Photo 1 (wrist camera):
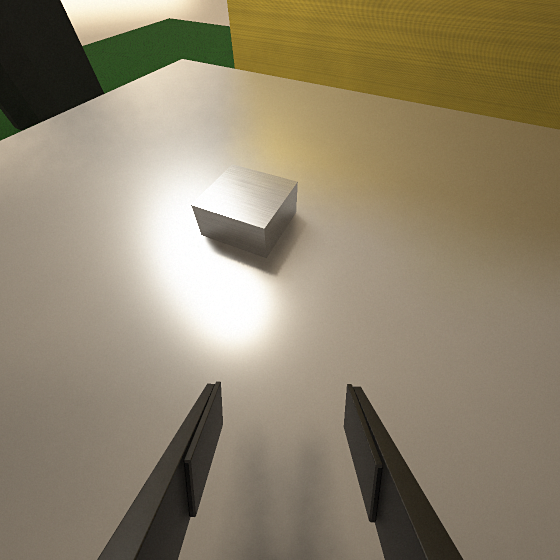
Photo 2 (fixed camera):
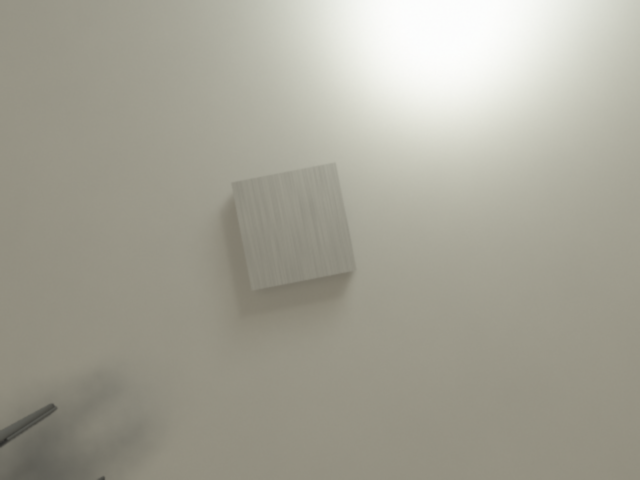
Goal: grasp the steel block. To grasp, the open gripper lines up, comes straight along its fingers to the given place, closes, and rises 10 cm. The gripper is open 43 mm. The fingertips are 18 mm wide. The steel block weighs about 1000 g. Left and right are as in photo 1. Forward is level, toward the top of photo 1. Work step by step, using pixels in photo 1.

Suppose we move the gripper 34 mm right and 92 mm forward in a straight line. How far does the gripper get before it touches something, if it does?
Path of the gripper's tip: [283, 404] to [344, 223]
Height above the table: 65 mm to 65 mm
Nothing is in the way.
Answer: All the way
